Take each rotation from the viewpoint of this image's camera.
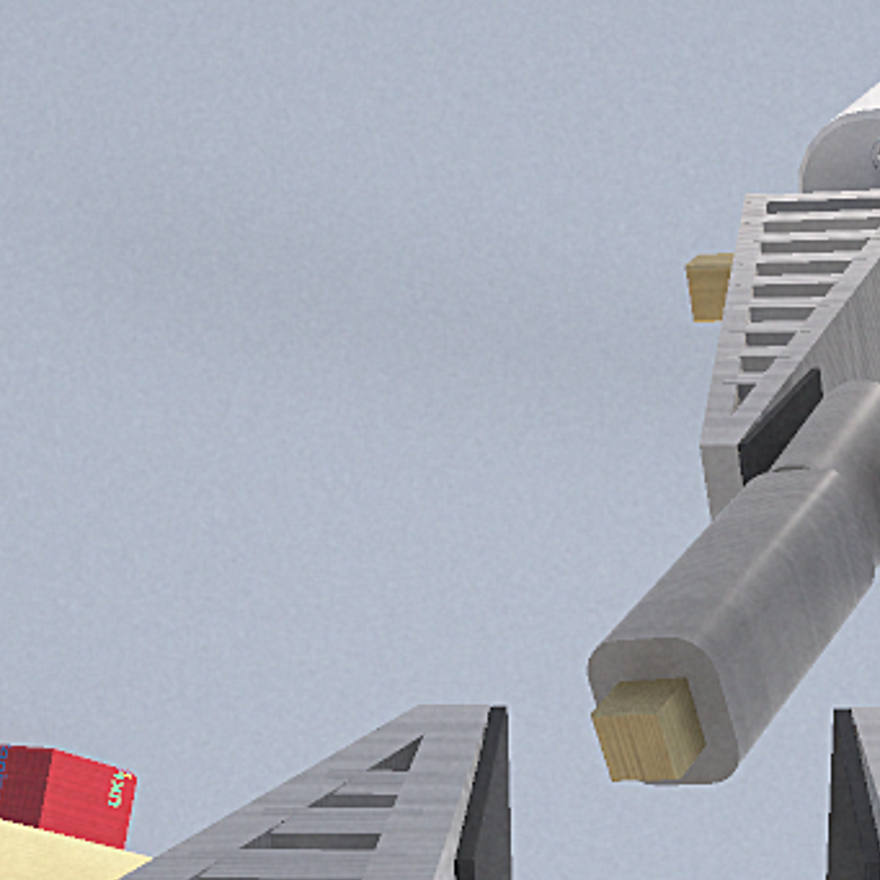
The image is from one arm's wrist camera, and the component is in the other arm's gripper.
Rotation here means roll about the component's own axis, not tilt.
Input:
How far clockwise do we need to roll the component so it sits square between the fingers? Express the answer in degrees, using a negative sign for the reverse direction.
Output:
7

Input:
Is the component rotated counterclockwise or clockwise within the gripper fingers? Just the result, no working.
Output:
counterclockwise
